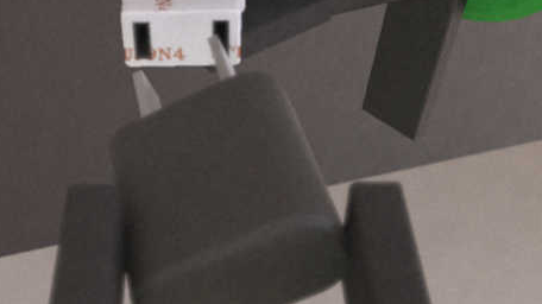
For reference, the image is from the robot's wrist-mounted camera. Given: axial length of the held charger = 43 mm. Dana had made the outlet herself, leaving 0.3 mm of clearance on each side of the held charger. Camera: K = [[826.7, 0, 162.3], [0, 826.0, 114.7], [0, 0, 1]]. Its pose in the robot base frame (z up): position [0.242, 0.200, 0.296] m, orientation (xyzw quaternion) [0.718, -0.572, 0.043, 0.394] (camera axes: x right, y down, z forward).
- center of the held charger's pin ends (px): [181, 66]
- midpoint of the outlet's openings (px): [181, 40]
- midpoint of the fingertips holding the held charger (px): [232, 223]
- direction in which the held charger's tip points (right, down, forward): [-0.16, -0.65, 0.74]
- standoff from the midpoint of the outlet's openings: 7 mm
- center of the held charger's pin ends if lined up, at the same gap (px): [180, 68]
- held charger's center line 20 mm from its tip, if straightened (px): [179, 158]
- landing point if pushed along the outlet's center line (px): [182, 38]

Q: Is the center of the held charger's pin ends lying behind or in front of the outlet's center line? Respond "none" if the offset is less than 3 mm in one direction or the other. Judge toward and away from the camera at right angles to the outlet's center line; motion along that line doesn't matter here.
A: none

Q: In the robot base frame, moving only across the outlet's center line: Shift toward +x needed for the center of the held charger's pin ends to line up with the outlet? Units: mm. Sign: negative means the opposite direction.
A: 0

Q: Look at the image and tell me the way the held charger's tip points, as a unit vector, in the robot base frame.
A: [0.22, -0.31, -0.93]

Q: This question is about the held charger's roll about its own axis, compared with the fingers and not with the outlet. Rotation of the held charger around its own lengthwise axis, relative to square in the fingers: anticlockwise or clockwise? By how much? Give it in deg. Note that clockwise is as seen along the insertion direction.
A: anticlockwise, 22°

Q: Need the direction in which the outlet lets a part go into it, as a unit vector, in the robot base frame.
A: [0.29, -0.46, -0.84]

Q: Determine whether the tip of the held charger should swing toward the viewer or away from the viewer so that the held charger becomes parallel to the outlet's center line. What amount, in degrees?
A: toward, 1°

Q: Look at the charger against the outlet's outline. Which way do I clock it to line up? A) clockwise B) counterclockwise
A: A

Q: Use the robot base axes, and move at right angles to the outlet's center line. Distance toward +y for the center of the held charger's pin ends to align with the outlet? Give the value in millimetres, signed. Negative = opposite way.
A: 0

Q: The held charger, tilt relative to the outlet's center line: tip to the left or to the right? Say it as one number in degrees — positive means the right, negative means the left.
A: -11
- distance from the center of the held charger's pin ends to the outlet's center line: 0 mm
